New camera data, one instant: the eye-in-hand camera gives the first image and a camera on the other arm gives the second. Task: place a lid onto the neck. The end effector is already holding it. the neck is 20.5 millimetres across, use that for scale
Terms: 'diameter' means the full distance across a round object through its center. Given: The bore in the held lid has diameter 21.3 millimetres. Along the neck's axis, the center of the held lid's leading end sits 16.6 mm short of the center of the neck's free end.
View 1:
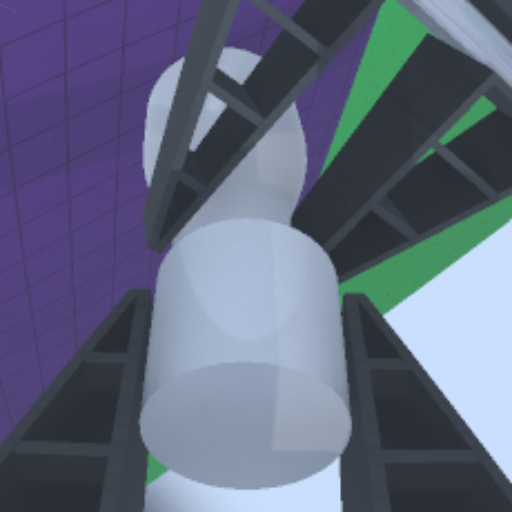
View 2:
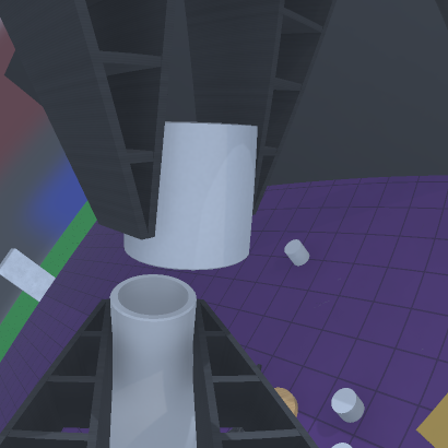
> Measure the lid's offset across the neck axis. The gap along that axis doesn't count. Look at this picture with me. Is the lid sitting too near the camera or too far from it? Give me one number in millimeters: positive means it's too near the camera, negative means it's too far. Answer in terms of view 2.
+9 mm
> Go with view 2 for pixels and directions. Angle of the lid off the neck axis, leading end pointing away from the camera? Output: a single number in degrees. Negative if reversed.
-7
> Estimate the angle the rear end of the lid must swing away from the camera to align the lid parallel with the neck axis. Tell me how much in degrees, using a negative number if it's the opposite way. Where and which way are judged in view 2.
-7
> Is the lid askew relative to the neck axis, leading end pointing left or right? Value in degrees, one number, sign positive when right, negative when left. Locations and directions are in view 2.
1
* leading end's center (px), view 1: [247, 288]
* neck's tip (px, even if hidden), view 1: [235, 279]
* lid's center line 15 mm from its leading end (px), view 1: [246, 372]
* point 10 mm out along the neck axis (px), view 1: [238, 319]
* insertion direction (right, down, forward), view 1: [-0.05, -0.64, 0.77]
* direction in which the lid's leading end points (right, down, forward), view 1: [0.02, -0.71, 0.70]
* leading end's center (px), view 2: [186, 247]
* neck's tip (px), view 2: [153, 294]
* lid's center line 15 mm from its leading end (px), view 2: [188, 171]
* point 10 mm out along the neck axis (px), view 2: [153, 256]
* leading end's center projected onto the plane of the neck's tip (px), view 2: [182, 316]
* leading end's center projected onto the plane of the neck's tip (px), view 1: [240, 221]
